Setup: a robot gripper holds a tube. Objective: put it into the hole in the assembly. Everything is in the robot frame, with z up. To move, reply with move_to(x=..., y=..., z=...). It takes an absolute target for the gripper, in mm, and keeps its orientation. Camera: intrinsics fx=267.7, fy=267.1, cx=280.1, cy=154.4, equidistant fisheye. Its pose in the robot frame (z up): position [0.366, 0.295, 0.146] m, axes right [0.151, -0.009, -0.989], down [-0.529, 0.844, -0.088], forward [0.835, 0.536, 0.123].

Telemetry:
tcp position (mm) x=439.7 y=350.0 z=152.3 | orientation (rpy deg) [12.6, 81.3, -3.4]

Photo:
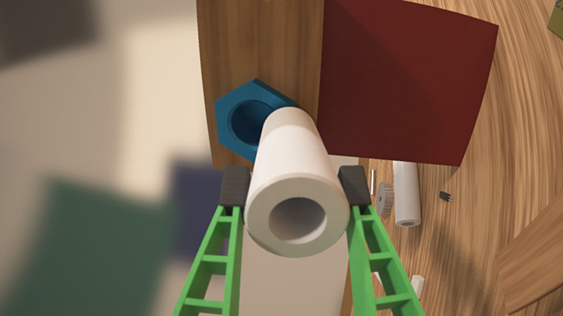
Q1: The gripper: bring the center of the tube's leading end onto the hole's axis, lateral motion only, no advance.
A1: move_to(x=439.7, y=351.2, z=174.3)
